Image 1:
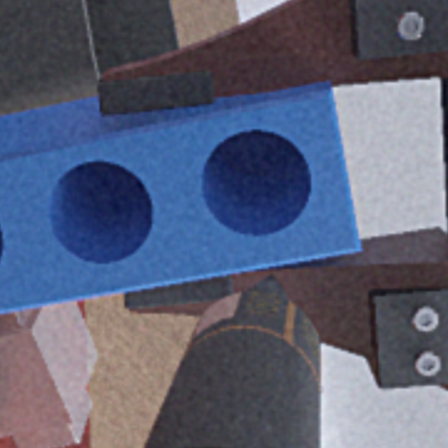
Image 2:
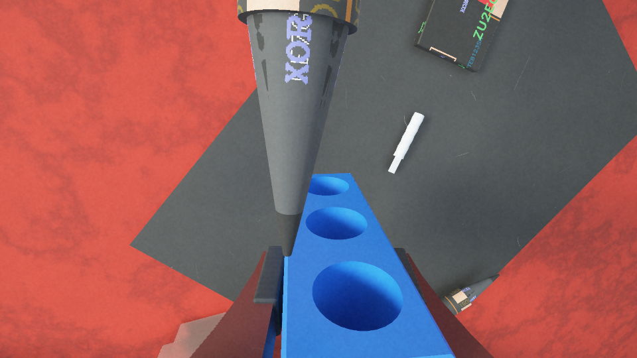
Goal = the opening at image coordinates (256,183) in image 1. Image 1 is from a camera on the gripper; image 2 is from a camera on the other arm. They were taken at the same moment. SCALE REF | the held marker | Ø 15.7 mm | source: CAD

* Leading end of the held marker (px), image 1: (271, 279)
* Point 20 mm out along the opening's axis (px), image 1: (255, 215)
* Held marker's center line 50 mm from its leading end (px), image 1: (245, 397)
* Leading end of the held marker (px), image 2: (287, 254)
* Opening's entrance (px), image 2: (356, 290)
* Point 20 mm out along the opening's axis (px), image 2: (363, 199)
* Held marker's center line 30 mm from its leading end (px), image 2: (296, 74)
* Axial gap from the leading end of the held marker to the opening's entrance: 10 mm
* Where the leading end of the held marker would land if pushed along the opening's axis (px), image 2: (289, 294)
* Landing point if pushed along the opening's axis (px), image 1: (270, 260)

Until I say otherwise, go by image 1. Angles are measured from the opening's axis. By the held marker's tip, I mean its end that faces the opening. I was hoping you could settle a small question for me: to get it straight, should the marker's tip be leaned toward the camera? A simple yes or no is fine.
Yes

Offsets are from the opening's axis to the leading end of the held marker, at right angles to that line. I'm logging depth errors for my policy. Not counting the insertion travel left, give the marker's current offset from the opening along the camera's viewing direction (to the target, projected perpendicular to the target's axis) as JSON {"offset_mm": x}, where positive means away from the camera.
{"offset_mm": 13}

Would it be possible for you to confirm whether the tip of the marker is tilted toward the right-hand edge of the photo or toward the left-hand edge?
It is tilted toward the right-hand edge.
